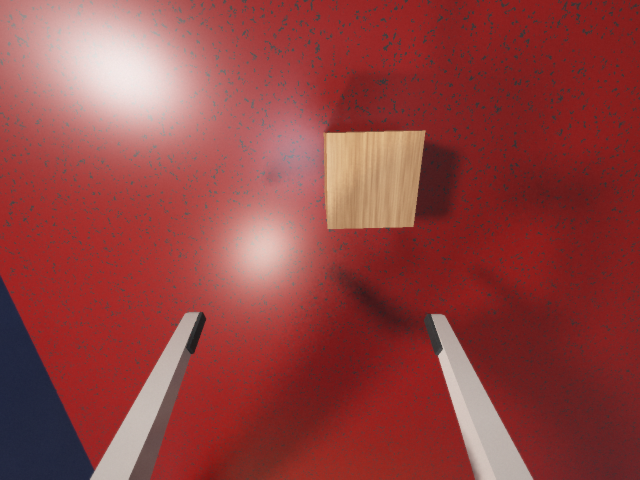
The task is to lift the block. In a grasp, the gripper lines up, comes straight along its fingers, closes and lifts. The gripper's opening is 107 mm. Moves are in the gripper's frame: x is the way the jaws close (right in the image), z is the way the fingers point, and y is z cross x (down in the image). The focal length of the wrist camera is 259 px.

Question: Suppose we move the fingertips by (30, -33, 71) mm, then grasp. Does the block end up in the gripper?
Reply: Yes.

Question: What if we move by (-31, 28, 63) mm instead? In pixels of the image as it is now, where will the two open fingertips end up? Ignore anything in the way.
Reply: (201, 258) and (346, 259)

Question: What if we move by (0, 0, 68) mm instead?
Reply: (237, 225) and (395, 227)

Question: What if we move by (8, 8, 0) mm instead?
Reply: (225, 323) and (436, 324)

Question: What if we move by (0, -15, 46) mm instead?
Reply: (223, 229) and (408, 231)

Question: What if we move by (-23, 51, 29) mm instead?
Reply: (205, 316) and (358, 317)

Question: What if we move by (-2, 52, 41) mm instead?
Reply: (240, 303) and (385, 304)

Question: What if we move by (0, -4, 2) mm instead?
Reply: (203, 306) and (426, 307)
